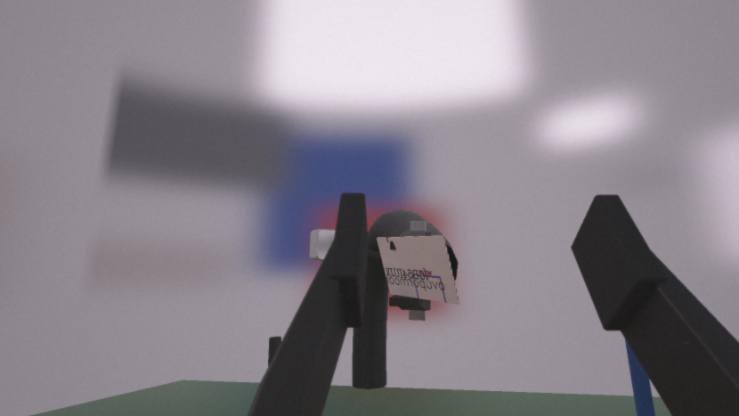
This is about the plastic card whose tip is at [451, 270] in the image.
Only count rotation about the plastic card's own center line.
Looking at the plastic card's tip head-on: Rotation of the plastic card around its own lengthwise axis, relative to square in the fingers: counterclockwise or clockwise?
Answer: Counterclockwise
